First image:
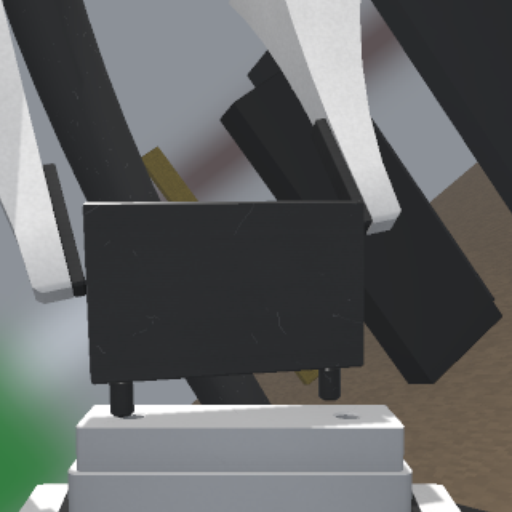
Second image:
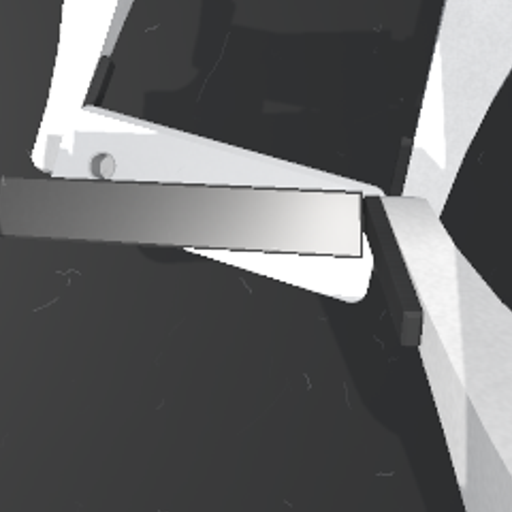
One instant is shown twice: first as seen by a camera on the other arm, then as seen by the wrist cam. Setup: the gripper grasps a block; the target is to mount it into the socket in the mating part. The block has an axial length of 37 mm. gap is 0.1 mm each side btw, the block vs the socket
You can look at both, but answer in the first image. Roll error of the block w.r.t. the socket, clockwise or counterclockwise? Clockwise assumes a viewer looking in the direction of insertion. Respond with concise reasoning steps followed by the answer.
Across its leading end, its midline runs from (111, 416) to (339, 398)
Matched to the socket, that would run from (112, 409) to (346, 404)
So it's rolled about 14° counterclockwise
Final answer: Counterclockwise

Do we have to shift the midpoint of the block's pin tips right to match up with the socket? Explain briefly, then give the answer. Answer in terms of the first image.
Leading end at (229, 406), socket at (240, 415)
Gap along the axis ≈ 1.0 mm
Pushed straight in, it lands at (229, 412)
Its miss has a component of 10.2 px left
Scale that way ≈ 5.55 px/mm
Offset = 10.2 / 5.55 = 1.8 mm
Final answer: Yes

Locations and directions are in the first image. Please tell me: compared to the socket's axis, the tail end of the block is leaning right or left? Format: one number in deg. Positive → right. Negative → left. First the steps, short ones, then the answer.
Leading end at (229, 406)
30 mm back along its center line: (226, 240)
If it were straight, that would be at (229, 240)
The difference has a component of 3.5 px left
At about 5.66 px/mm, that's 3.5 / 5.66 = 0.6 mm
Its tail end leans asin(0.6 / 30) = 1° that way, so its leading end points right
Final answer: -1

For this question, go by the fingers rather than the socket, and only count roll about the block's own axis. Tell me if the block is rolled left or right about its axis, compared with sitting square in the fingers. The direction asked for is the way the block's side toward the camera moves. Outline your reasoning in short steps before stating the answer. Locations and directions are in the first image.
Across its leading end, its midline runs from (111, 416) to (339, 398)
Square in the fingers, that would run from (111, 417) to (337, 397)
So it's rolled about 2° left
Final answer: Left

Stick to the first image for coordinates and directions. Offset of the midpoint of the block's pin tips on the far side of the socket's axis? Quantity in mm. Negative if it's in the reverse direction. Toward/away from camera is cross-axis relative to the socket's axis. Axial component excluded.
+2.1
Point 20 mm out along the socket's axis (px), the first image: (240, 303)
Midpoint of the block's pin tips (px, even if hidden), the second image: (211, 212)
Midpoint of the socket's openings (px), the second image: (205, 197)
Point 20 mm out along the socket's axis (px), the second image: (182, 195)
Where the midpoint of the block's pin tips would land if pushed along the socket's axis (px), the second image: (212, 212)
